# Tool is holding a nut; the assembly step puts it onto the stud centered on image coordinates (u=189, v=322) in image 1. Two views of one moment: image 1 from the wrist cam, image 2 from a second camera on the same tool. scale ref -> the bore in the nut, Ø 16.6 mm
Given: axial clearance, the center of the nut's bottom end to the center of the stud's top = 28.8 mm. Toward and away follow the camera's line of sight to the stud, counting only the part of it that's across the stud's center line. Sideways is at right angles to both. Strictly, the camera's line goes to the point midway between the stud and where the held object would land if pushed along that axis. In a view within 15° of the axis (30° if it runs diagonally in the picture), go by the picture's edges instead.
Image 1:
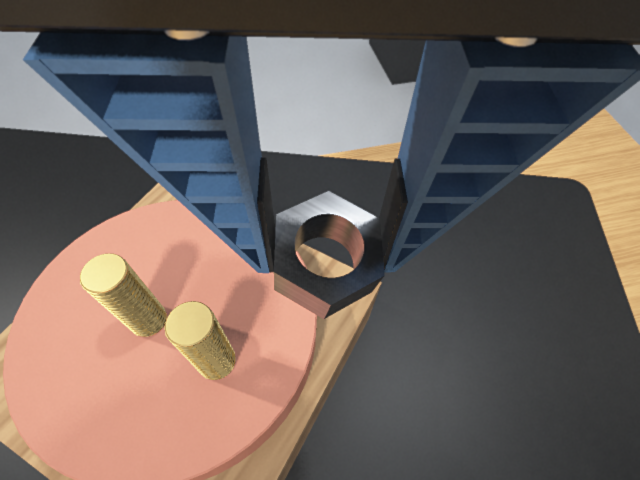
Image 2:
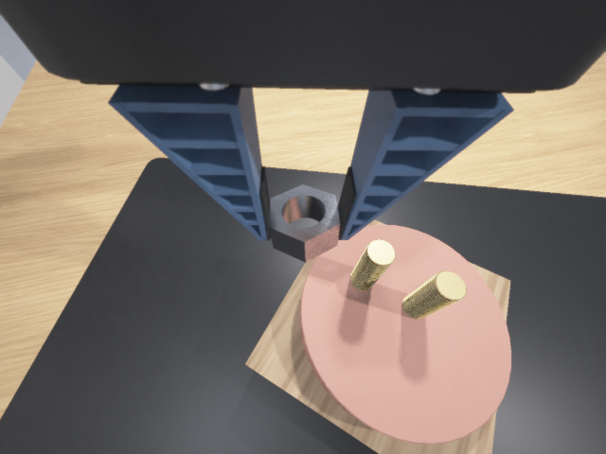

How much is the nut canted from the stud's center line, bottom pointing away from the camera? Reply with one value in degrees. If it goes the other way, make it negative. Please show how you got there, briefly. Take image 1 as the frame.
Bottom at (323, 265)
10 mm back along its center line: (327, 250)
If it were straight, that would be at (324, 245)
The difference has a component of 5.6 px toward the camera
At about 3.56 px/mm, that's 5.6 / 3.56 = 1.6 mm
Its top leans asin(1.6 / 10) = 9° that way, so its bottom points away from the camera
Answer: 9
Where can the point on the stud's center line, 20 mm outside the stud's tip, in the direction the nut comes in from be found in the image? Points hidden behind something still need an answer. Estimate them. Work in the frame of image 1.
(170, 296)
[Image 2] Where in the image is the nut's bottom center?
(304, 232)
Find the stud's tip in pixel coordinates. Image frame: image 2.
(381, 251)
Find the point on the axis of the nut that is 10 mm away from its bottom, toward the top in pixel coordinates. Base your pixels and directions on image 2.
(304, 216)
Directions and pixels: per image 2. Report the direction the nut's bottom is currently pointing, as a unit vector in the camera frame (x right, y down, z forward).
[0.04, 0.63, 0.77]
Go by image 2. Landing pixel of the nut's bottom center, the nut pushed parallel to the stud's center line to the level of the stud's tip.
(302, 260)
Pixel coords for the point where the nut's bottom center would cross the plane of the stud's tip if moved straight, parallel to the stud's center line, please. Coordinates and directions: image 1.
(320, 307)
